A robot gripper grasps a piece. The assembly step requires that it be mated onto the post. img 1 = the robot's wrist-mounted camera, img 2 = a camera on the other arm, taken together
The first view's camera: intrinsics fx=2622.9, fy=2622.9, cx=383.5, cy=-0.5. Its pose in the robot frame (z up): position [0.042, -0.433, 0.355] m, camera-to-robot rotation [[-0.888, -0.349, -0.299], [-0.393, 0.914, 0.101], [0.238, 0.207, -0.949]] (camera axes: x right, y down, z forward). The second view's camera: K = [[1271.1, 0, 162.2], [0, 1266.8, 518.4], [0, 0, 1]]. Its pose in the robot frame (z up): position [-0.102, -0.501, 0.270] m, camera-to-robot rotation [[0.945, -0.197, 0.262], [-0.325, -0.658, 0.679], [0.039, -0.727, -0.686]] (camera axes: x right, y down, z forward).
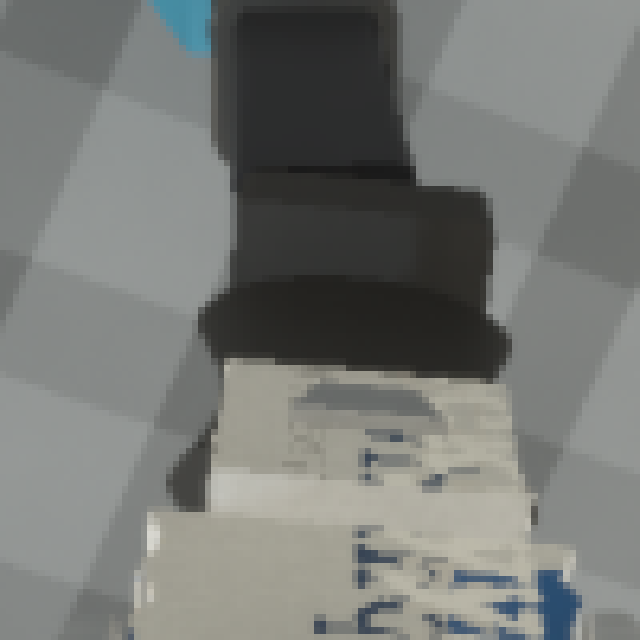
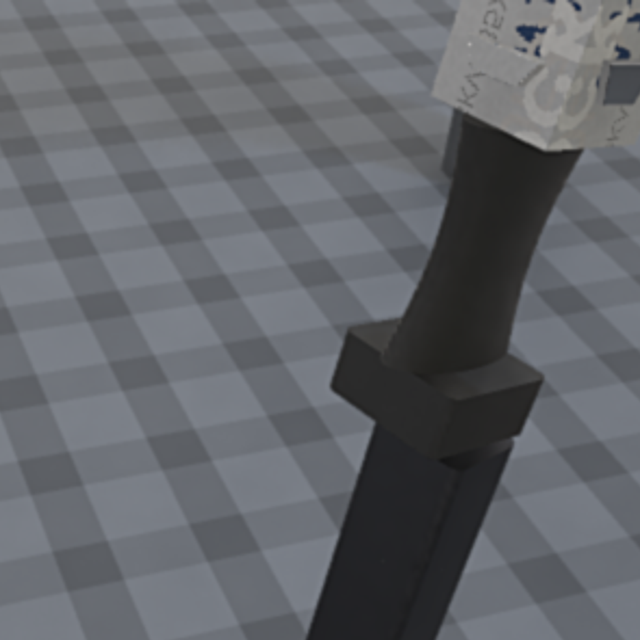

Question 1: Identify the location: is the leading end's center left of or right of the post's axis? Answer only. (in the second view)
left
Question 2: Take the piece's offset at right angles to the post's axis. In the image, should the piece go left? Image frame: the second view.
No
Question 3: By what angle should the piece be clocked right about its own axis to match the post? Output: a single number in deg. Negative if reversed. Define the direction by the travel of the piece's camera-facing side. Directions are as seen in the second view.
6.0
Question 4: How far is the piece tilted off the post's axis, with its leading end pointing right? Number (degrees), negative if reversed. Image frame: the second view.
-1.2
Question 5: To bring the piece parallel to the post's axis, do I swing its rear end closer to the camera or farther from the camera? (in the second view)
closer
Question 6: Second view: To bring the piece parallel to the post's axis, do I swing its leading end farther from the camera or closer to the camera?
farther
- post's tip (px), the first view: [325, 254]
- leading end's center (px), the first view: [354, 296]
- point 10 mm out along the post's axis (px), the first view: [330, 296]
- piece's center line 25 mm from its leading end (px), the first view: [353, 416]
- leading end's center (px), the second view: [424, 411]
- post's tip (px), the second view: [445, 430]
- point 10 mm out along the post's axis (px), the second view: [469, 364]
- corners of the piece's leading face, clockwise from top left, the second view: [324, 387], [419, 366], [524, 435], [431, 463]
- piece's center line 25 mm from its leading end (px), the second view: [491, 233]
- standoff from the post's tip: 2 mm
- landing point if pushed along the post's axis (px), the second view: [420, 424]
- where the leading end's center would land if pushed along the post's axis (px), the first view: [353, 287]
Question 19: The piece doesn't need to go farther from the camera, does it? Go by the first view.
No, it doesn't.
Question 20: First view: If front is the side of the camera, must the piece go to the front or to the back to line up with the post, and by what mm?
To the front, 3 mm.
